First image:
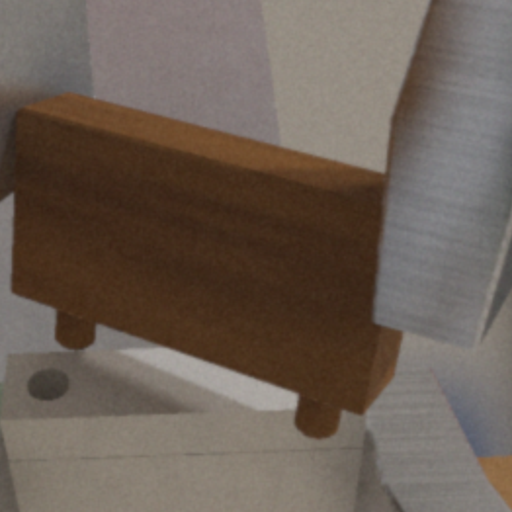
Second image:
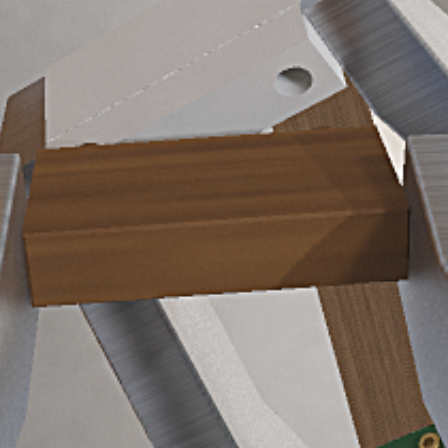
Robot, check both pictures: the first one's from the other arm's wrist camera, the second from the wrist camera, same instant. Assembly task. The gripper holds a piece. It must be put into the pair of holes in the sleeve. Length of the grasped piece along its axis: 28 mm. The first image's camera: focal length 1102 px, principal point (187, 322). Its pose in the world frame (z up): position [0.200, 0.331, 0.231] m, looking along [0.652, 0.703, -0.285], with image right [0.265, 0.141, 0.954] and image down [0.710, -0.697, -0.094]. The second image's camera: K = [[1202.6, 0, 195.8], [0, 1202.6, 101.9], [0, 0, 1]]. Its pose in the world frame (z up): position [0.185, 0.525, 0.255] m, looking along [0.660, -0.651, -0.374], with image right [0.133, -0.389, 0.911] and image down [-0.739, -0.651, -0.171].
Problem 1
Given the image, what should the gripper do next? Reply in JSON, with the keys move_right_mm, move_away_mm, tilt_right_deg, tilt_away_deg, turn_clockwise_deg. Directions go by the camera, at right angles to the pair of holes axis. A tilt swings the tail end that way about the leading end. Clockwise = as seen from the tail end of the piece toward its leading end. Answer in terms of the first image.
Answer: {"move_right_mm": -0.7, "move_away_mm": 2.0, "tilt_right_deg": -8, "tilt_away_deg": -18, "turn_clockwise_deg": -31}

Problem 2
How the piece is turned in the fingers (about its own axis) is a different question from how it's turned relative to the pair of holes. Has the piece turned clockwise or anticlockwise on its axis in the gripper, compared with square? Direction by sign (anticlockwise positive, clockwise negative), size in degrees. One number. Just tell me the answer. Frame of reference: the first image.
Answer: +1
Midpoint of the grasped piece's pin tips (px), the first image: (189, 384)
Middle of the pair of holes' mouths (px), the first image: (183, 379)
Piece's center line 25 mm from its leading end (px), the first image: (214, 177)
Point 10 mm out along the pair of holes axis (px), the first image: (180, 317)
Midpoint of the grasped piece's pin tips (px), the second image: (206, 148)
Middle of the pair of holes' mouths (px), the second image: (193, 135)
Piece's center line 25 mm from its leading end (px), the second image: (217, 243)
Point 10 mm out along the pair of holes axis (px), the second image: (200, 189)
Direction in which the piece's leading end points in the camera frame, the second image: [-0.04, -0.40, 0.91]
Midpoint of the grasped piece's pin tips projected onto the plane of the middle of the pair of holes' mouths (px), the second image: (205, 141)
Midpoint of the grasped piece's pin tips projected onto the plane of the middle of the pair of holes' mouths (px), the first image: (189, 392)

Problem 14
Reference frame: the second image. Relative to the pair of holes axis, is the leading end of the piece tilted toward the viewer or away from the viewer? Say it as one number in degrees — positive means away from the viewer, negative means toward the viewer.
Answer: +19

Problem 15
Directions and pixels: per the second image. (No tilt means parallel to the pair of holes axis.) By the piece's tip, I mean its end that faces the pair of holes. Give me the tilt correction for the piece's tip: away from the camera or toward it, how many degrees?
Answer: Toward the camera, 19°
